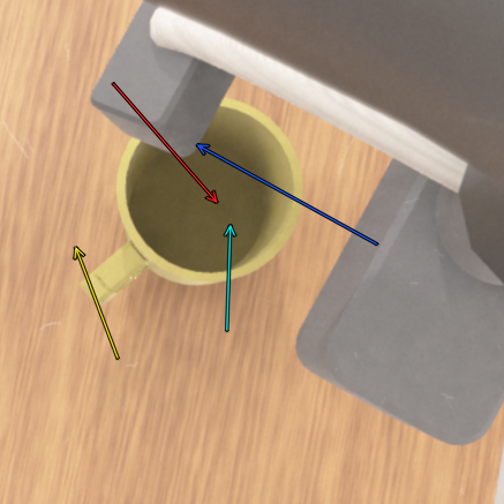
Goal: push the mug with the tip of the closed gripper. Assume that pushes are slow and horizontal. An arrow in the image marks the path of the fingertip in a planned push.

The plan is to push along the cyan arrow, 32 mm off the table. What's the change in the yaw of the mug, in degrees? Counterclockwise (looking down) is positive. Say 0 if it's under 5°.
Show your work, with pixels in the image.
The push goes from (226, 330) to (230, 226).
In the image, it goes mostly up.
The center of mass is at (190, 211).
The push's line passes right of the center of mass.
Pushing up, right of the center of mass, turns it counterclockwise.
Answer: 33
